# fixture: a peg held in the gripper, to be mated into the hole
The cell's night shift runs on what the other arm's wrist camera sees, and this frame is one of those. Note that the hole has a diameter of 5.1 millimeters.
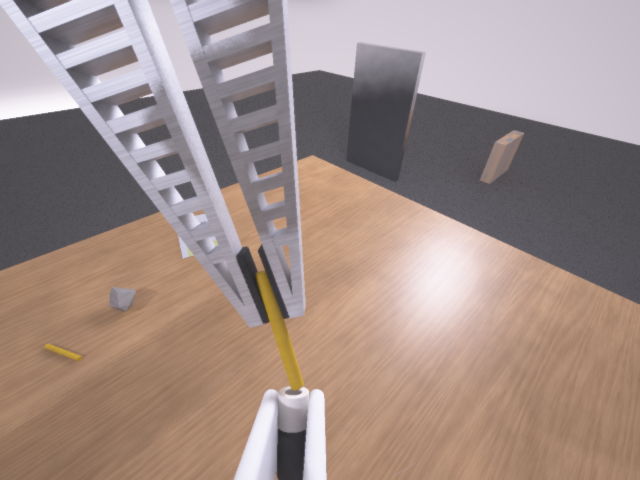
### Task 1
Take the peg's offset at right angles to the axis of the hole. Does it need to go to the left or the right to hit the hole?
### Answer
left
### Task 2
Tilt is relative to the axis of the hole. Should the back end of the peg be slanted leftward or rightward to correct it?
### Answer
It should be slanted rightward.
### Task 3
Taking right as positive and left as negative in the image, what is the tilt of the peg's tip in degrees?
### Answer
17°
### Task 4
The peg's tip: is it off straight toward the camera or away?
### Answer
Away, by 13°.
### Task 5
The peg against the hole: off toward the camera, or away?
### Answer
away
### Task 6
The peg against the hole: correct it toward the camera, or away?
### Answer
toward the camera
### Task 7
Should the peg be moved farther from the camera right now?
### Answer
No
